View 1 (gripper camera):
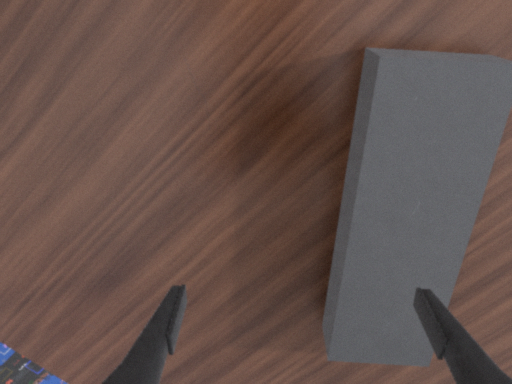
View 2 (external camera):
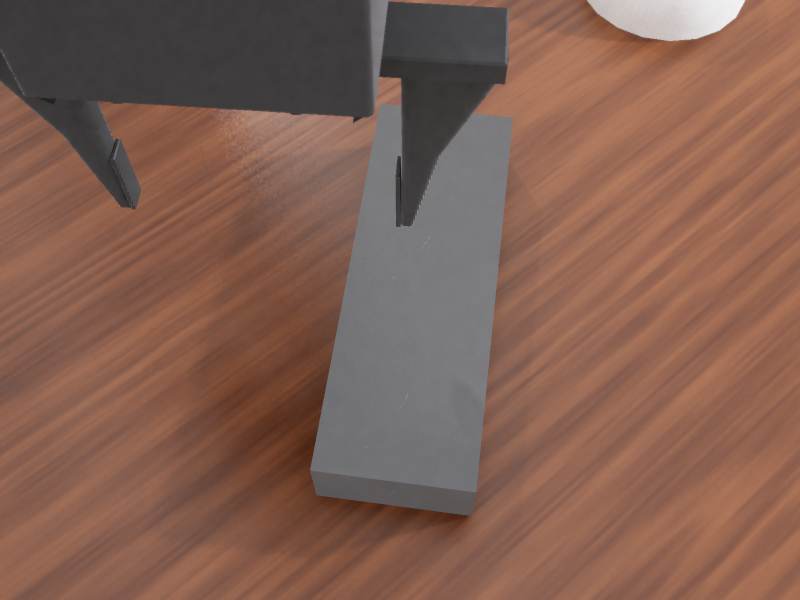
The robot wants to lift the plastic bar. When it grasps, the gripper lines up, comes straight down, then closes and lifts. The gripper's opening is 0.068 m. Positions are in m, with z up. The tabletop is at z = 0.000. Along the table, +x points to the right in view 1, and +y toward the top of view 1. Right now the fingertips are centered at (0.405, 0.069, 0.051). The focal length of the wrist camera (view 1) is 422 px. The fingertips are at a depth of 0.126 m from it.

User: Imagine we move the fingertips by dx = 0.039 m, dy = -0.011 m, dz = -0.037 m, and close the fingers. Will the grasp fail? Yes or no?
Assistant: No
